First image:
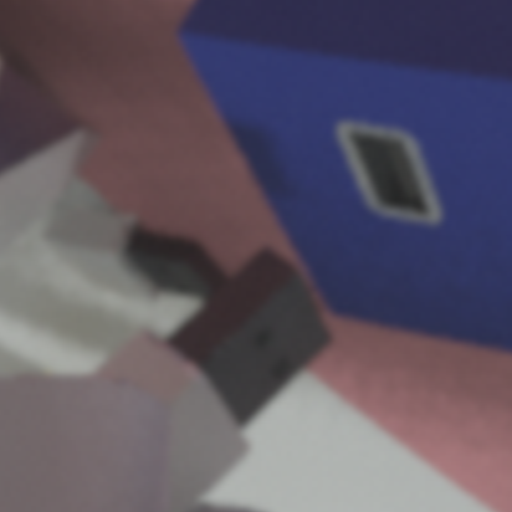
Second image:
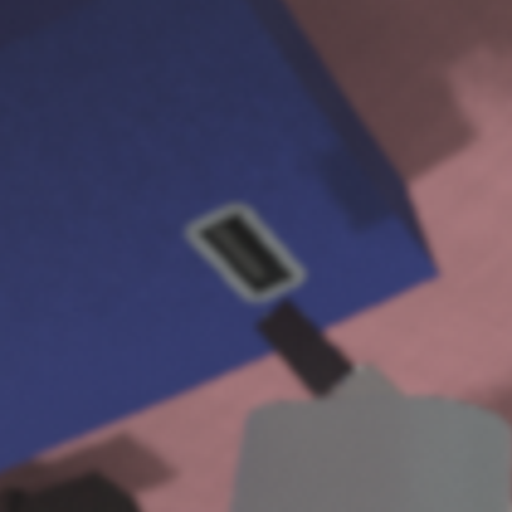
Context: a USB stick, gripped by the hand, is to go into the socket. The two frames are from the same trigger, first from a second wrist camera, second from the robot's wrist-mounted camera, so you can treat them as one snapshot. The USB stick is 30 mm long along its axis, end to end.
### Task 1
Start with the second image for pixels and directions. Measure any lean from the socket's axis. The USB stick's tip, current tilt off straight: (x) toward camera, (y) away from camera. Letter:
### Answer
y
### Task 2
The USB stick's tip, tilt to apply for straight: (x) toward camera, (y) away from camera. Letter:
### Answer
x
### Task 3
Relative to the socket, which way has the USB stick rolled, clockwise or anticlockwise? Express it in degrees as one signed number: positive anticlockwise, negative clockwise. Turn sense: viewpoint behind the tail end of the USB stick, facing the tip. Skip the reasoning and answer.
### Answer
0.0
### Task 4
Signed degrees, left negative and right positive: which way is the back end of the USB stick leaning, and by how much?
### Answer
+21.2°
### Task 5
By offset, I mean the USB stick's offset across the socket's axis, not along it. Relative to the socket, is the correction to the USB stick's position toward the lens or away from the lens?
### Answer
Away from the lens
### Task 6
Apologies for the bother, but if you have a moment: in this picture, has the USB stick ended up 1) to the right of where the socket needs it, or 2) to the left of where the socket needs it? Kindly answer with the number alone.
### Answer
1
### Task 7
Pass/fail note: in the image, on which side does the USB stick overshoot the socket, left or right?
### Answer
Right
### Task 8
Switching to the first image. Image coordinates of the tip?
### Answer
(301,294)
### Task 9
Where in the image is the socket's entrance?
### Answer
(390,174)
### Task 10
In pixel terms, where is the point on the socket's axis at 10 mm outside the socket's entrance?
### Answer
(351,269)
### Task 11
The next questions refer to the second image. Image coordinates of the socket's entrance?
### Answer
(247,255)
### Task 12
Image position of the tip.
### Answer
(298,337)
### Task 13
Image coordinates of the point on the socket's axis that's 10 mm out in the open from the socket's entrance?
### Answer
(263,328)
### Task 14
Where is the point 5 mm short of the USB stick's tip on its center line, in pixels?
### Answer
(326,369)
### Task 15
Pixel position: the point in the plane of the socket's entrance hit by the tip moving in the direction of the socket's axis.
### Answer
(274,239)
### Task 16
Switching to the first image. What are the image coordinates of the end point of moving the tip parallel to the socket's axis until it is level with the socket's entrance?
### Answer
(355,170)
